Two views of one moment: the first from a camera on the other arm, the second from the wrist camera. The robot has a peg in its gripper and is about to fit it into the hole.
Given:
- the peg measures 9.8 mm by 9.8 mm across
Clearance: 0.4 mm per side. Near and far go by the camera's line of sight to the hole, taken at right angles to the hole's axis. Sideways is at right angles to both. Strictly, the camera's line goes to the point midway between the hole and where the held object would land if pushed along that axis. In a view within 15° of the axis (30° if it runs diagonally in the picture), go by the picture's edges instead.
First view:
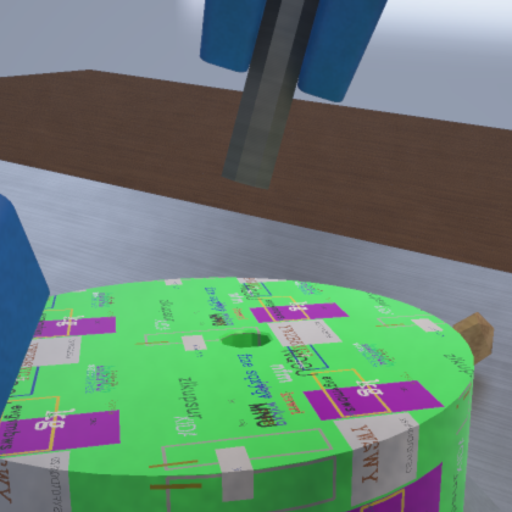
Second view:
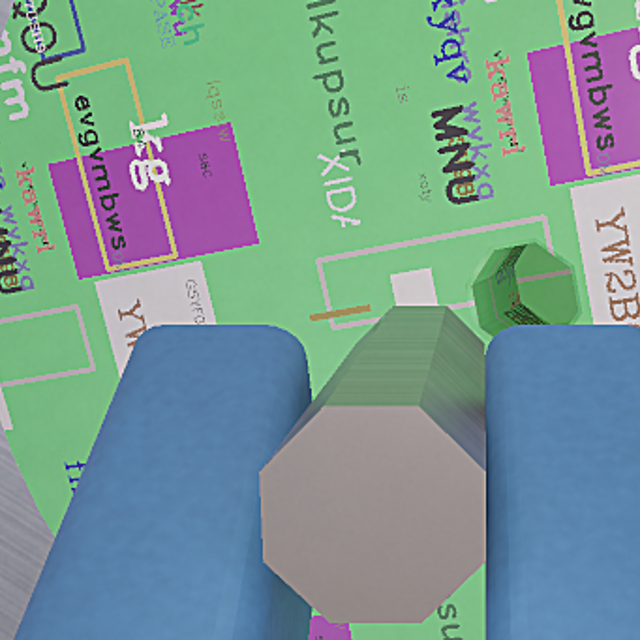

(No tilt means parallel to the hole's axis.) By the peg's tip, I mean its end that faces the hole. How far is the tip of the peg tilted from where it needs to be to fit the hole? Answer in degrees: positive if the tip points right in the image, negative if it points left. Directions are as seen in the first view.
-15°

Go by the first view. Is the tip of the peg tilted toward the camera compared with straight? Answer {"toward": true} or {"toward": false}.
{"toward": true}

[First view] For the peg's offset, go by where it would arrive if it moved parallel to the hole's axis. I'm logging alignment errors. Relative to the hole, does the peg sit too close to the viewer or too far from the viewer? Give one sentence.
It sits too close to the viewer.
